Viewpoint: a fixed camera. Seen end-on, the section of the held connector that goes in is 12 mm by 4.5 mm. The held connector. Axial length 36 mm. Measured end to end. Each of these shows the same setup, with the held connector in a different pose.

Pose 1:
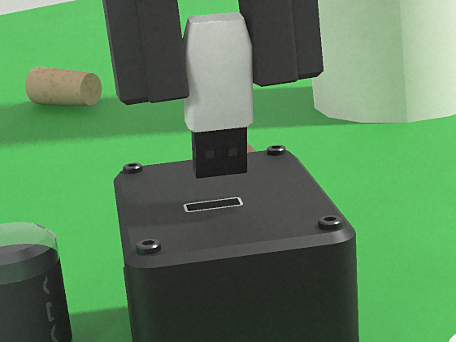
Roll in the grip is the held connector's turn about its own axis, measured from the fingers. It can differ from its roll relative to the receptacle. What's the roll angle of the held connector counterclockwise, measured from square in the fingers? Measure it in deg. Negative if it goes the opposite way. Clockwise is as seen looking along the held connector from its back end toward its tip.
-0.3
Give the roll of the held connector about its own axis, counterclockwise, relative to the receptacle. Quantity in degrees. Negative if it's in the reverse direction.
2.6
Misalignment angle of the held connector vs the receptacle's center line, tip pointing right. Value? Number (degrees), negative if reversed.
-2.9
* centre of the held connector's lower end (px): (220, 172)
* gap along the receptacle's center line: 8 mm

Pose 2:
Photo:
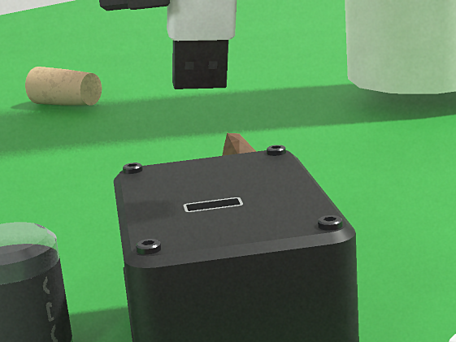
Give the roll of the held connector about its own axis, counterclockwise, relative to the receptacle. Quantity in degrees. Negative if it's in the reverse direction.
-0.4
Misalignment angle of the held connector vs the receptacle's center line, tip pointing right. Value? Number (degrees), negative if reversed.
-6.5
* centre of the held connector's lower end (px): (199, 85)
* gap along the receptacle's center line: 27 mm

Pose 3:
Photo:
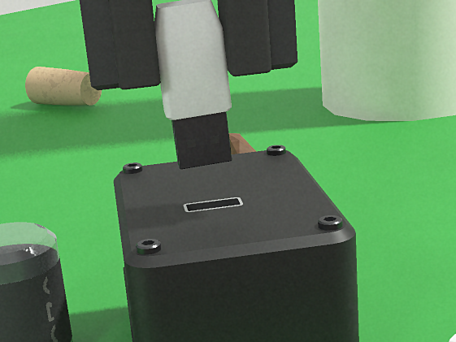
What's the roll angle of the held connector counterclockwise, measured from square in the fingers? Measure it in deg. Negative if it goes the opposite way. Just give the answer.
0.0
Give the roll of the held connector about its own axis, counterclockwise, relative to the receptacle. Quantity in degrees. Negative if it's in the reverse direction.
0.0
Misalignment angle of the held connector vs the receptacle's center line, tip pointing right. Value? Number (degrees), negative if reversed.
2.2
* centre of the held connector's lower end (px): (204, 162)
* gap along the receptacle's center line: 11 mm

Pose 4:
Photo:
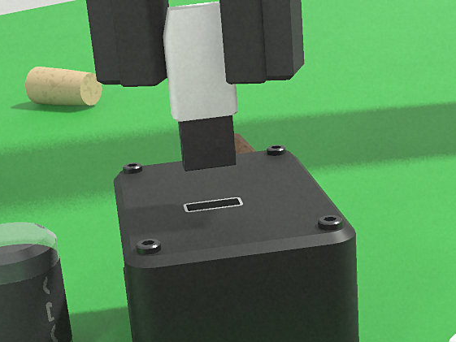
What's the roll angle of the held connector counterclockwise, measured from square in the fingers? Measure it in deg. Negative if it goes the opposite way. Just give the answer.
24.0
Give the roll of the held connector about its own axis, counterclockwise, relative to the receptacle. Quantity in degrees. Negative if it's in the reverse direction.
0.0
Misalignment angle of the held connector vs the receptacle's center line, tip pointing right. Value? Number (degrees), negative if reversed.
0.2
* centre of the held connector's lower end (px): (209, 165)
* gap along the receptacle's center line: 9 mm
